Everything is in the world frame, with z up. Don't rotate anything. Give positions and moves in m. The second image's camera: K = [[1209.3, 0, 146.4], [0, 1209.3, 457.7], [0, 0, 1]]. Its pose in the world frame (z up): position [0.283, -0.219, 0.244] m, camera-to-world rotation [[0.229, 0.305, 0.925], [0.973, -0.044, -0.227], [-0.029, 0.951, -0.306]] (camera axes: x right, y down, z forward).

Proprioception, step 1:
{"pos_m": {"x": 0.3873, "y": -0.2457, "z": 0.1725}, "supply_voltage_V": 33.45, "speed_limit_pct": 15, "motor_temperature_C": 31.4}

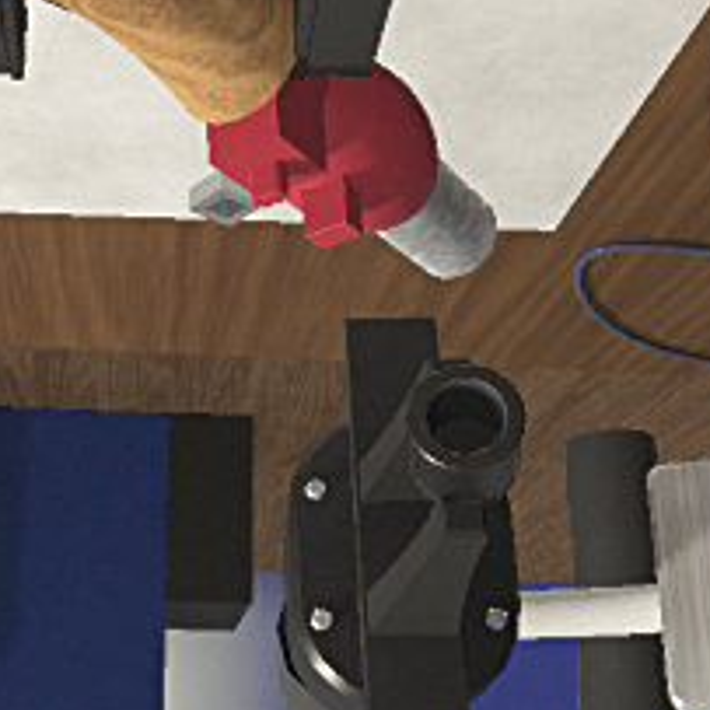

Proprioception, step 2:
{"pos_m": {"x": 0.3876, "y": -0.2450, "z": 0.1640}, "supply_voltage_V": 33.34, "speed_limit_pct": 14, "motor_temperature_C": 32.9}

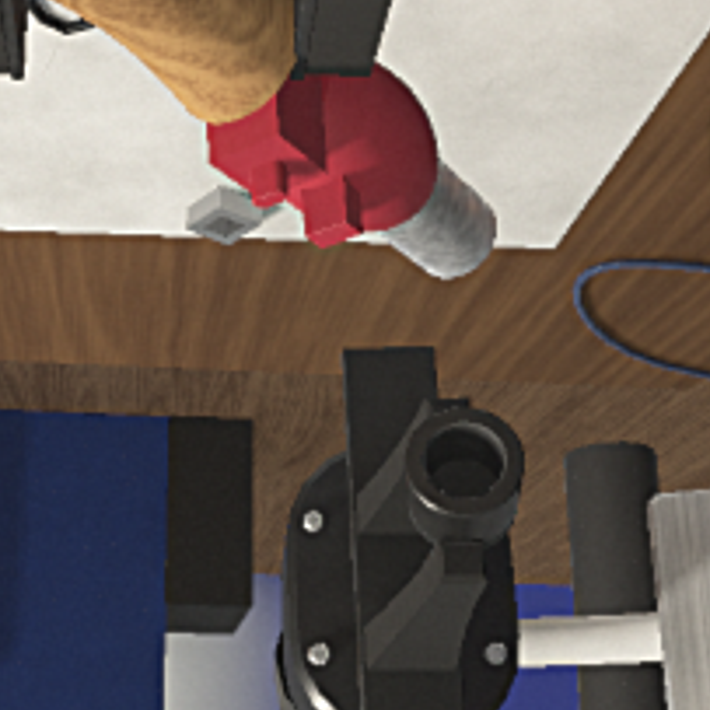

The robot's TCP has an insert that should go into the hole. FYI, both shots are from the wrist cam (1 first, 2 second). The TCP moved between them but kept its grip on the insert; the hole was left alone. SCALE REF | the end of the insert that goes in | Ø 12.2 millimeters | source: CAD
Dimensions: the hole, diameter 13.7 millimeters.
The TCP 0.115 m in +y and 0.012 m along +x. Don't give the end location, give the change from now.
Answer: {"x": 0.0120, "y": 0.1150, "z": 0.0000}
